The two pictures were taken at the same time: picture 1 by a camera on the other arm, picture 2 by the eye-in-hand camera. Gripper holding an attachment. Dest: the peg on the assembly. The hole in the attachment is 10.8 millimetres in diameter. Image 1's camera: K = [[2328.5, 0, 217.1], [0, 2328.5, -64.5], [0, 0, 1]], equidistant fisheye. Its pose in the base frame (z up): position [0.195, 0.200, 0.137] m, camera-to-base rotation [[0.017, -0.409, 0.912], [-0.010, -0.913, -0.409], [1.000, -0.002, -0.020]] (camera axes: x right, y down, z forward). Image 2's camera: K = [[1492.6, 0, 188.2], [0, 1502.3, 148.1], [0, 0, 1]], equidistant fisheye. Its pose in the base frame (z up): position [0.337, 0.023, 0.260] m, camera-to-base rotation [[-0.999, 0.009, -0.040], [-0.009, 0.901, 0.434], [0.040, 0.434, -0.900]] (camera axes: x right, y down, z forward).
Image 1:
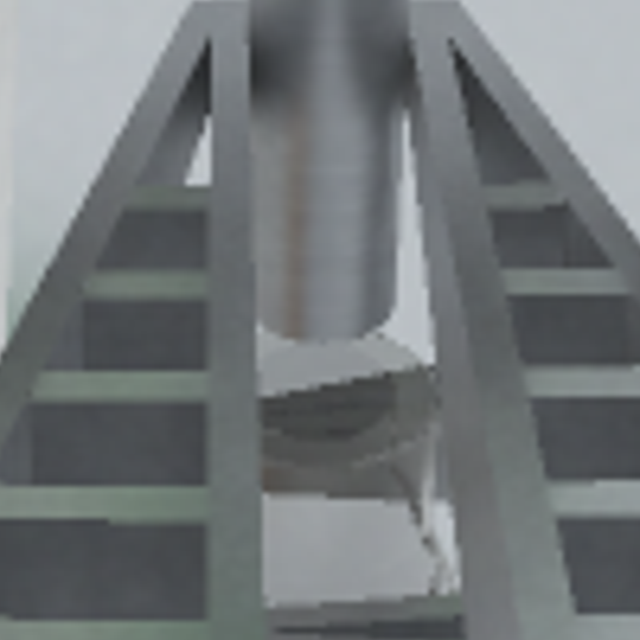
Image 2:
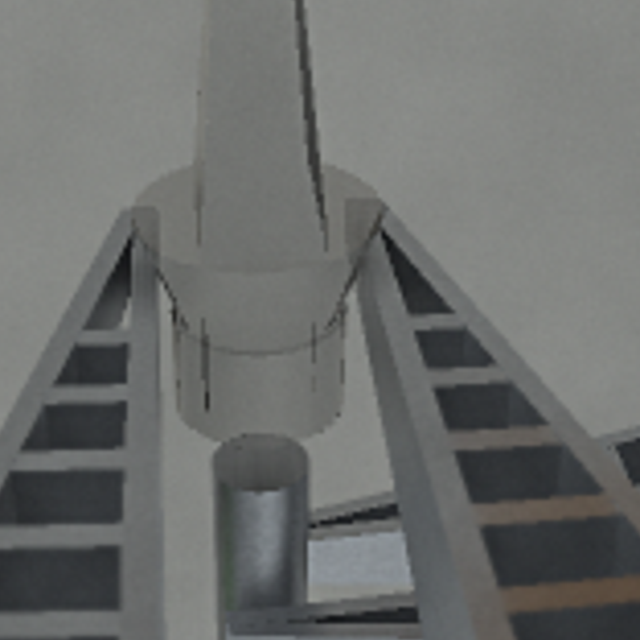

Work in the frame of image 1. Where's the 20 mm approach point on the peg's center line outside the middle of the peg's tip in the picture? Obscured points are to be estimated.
[313, 526]
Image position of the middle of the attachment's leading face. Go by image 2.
[259, 399]
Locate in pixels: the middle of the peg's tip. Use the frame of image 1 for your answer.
[320, 299]
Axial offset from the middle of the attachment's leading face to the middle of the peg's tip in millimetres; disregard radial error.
7.6 mm
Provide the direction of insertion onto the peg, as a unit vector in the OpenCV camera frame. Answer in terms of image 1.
[0.00, -0.89, -0.45]
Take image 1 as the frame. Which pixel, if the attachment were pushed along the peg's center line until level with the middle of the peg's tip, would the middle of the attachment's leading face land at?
[320, 299]
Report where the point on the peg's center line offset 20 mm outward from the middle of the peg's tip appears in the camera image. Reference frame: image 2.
[258, 291]
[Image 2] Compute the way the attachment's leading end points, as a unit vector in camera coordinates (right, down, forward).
[0.03, 0.90, 0.43]
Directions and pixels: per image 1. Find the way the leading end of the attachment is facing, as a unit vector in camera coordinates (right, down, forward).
[0.00, -0.89, -0.45]
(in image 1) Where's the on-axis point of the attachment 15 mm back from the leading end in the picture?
[312, 554]
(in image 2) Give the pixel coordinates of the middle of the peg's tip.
[260, 461]
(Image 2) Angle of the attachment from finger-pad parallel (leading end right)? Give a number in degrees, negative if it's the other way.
0
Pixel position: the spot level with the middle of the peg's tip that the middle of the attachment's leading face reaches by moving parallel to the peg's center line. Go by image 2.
[260, 461]
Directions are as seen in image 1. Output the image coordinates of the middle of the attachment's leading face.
[317, 390]
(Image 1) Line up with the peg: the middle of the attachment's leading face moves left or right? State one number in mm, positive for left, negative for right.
0.0
